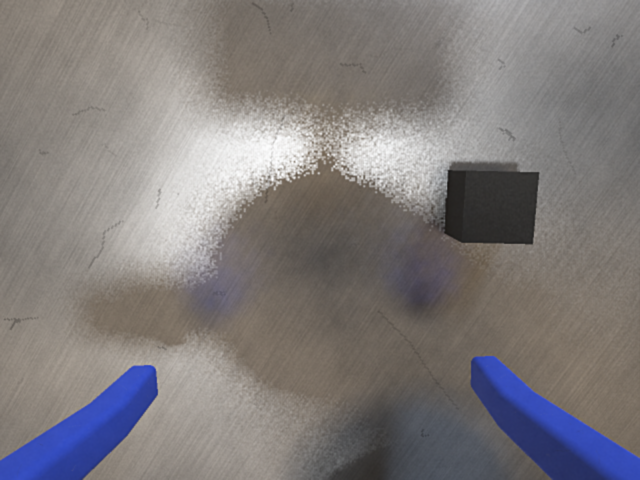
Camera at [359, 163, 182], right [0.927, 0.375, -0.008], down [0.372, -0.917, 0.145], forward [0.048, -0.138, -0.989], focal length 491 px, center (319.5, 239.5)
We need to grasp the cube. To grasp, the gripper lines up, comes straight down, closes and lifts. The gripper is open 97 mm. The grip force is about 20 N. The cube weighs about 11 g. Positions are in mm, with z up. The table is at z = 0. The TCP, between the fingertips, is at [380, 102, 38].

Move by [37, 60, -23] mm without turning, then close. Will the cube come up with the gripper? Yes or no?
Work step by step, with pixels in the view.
Open fingertips: [337, 238] and [622, 229]
Their height above the table: 15 mm
Way in: clear.
The fingers overlap it by 8 mm from their tips.
Width at the pads: 23 mm
Once gripped, the pads press on it head-on.
Weight: about 11 g
Center of mass: [488, 205], 9 mm horizontally from the middle of where it's gripped
The pads can hold that.
Answer: Yes
